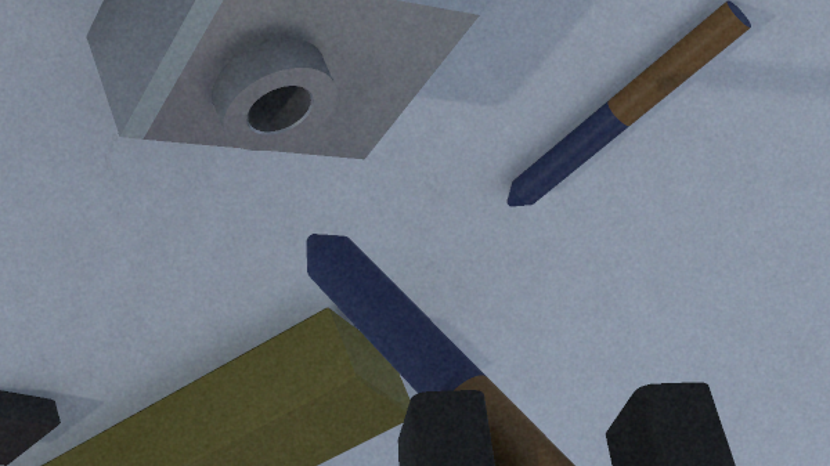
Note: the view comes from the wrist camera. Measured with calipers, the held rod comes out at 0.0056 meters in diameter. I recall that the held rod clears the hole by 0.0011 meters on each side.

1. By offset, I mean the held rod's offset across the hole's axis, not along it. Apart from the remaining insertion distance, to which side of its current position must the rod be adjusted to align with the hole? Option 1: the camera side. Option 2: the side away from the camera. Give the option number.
2

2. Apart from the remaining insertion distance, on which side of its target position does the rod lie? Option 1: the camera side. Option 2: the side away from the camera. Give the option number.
1

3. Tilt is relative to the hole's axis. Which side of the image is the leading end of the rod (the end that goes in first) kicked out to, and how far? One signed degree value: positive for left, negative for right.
17°

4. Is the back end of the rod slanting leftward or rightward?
It slants rightward.

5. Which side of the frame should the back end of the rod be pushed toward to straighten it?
Left

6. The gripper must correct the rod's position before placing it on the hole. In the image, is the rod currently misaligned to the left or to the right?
To the left

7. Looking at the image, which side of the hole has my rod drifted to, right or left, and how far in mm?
Left, 2.1 mm

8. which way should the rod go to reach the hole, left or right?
right

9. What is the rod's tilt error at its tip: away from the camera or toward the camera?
The tip is off by 8° away from the camera.
